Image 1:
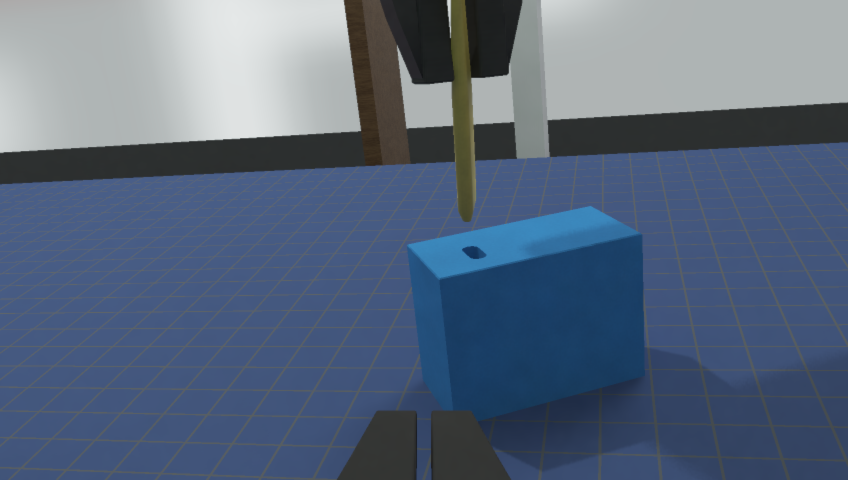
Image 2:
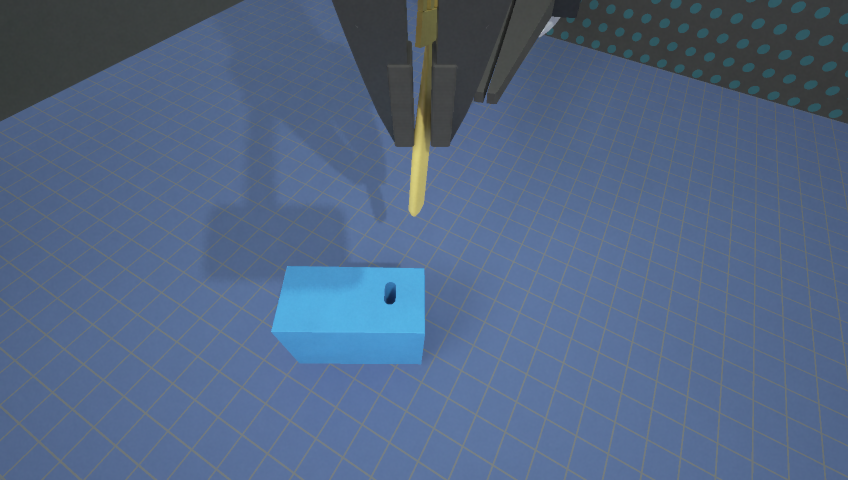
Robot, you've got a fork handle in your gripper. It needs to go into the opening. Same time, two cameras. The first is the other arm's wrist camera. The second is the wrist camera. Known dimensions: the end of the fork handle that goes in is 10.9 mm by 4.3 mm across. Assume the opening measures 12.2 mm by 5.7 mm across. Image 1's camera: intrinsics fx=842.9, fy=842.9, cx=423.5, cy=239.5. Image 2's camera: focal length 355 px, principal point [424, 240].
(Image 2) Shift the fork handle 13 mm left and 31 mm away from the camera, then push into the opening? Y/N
No. That move goes the wrong way. Tilt the fork handle's top 3° left and 14° toward the camera, pivoting on its bottom. Roll it 28° counterclockwise, as seen from its top. Move the fork handle 13 mm left and 31 mm toward the camera. Then push it straight in.

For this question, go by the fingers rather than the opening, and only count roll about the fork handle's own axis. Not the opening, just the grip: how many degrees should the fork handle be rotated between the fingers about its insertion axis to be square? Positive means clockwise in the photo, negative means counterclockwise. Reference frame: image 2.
-27°

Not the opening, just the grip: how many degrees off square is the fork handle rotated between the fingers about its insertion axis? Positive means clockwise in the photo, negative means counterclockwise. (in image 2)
27°
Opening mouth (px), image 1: [474, 252]
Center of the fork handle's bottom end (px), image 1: [467, 215]
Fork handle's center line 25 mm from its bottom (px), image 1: [464, 135]
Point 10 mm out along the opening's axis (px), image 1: [471, 223]
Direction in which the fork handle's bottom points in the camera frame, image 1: [0.07, 0.82, 0.56]
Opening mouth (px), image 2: [390, 293]
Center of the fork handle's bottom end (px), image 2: [415, 212]
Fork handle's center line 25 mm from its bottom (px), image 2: [419, 167]
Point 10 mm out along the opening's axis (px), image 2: [389, 283]
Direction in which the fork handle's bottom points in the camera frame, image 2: [-0.08, 0.74, 0.66]
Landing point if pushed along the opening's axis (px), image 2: [414, 240]
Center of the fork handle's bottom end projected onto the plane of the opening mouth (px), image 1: [475, 294]

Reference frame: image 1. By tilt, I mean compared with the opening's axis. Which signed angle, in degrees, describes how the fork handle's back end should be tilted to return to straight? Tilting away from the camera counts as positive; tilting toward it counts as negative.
+14°

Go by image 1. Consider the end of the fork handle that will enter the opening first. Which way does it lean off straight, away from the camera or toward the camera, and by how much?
Away from the camera, 14°

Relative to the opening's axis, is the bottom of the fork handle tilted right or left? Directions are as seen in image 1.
Left
